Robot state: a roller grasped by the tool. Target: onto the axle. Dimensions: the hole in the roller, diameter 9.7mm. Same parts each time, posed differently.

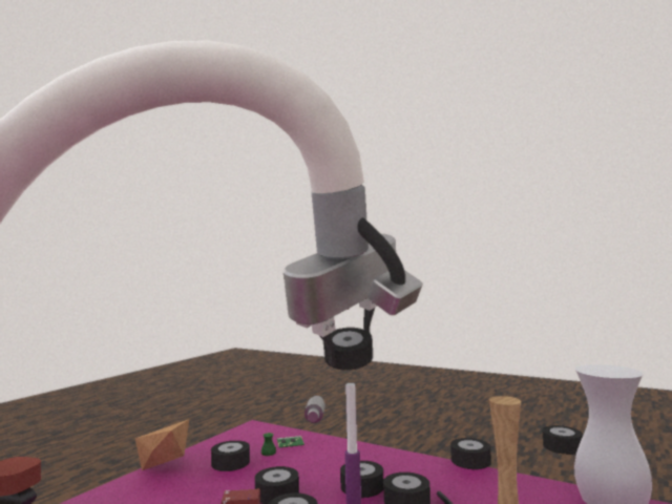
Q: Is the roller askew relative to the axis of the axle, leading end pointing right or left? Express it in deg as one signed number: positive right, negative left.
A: 2.5

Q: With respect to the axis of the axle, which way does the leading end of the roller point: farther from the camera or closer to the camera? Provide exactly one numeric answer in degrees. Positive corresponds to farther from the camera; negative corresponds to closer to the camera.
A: 19.4

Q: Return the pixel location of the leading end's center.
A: (349, 357)

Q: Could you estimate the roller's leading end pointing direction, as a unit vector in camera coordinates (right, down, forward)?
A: [0.08, 0.95, 0.31]

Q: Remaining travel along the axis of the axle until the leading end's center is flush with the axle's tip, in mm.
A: 27.5 mm

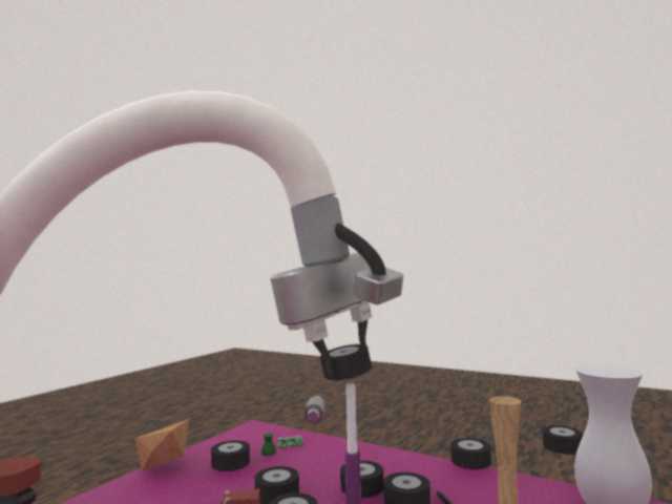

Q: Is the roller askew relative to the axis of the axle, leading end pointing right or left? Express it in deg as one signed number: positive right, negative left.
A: 10.4

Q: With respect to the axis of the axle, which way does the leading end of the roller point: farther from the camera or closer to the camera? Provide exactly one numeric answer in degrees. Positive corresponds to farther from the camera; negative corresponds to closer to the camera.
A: 3.5

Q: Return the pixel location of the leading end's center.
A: (348, 371)

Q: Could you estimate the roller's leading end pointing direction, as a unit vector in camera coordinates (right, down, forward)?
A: [0.21, 0.98, 0.04]

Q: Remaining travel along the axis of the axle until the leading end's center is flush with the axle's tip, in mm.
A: 12.9 mm

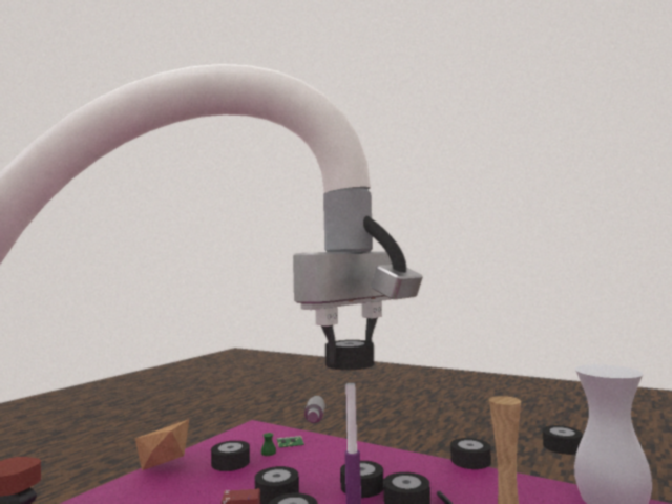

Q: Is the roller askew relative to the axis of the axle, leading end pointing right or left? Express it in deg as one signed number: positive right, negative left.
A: 0.0

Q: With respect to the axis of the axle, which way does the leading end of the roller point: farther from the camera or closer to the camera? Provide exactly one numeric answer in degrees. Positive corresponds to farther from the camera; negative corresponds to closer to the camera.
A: 0.0

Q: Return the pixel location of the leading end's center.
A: (349, 364)

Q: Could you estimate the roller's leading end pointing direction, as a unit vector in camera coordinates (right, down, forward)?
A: [0.03, 1.00, -0.02]

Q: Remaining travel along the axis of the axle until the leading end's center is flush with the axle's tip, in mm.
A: 20.1 mm
